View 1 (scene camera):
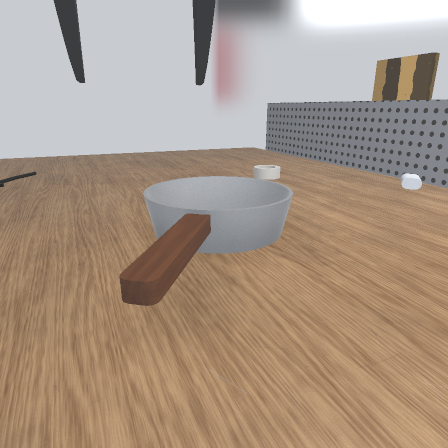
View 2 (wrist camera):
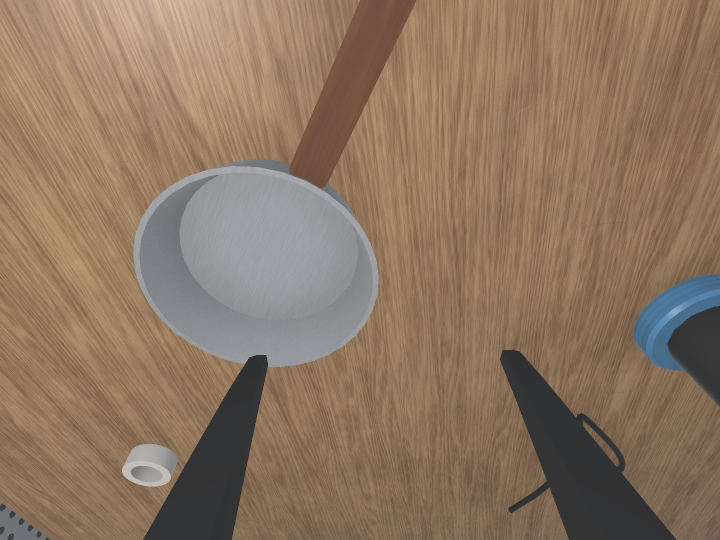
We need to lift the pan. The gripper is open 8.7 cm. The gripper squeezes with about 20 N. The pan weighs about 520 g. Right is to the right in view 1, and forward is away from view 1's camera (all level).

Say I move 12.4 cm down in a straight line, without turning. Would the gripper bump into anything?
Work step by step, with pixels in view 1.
Path of the gripper's tip: [143, 83] to [152, 230]
Height above the table: 14.1 cm to 1.7 cm
Nothing is in the way.
Answer: No
